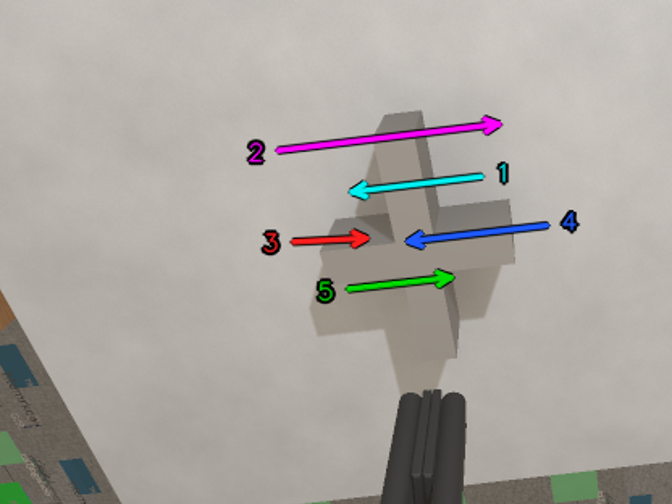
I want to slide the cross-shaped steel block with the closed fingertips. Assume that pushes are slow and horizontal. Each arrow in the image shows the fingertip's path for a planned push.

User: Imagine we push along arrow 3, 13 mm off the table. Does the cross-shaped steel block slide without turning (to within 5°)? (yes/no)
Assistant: yes
